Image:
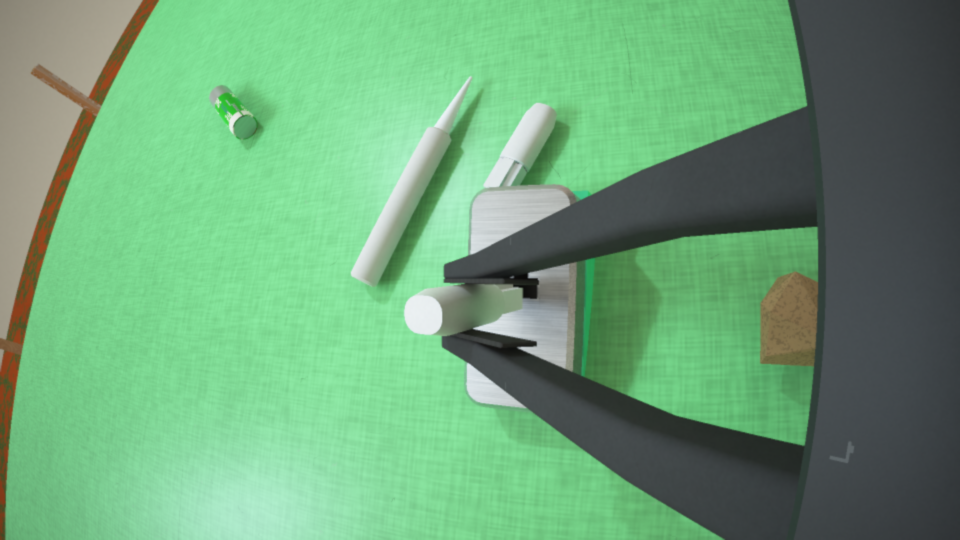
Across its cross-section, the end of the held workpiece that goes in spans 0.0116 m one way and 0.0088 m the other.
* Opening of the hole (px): (520, 288)
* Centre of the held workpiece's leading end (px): (506, 297)
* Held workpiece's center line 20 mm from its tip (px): (475, 304)
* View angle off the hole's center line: 18 deg
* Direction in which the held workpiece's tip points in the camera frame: [0.48, -0.05, 0.87]
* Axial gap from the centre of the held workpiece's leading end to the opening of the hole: 8.9 mm
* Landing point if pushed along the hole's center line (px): (515, 297)
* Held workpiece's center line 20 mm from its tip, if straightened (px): (481, 298)
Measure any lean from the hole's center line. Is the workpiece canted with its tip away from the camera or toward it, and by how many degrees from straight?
Tip toward the camera, 6°
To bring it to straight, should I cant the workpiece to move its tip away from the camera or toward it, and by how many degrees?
Tip away from the camera, 6°
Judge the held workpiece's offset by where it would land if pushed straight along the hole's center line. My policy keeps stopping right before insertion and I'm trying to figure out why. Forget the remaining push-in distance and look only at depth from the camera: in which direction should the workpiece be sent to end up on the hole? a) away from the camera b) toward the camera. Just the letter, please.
b
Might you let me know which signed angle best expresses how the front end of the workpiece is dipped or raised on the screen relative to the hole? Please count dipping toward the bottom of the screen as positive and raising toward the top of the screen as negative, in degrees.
-5°
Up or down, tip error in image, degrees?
Up 5°
